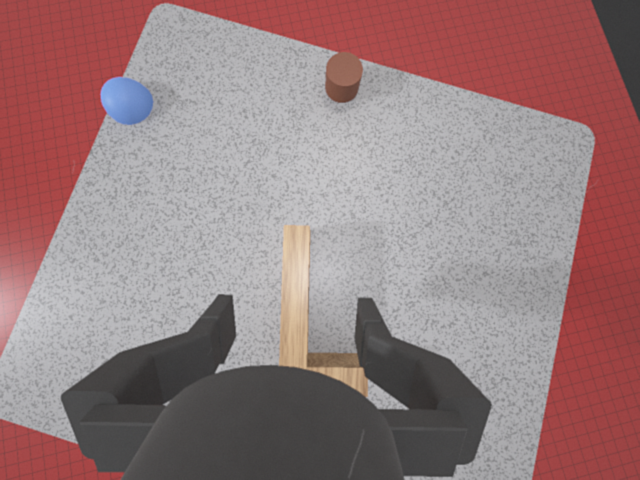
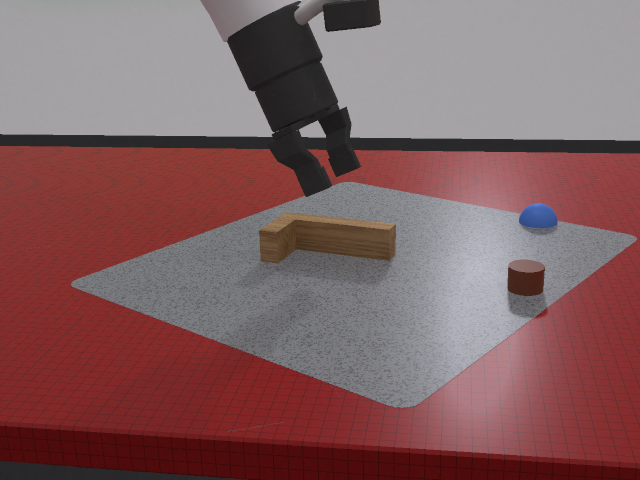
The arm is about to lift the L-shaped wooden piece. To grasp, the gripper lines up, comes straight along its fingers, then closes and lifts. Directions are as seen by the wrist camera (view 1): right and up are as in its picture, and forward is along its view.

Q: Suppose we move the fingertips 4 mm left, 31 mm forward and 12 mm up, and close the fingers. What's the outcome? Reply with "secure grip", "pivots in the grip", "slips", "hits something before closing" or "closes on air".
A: closes on air
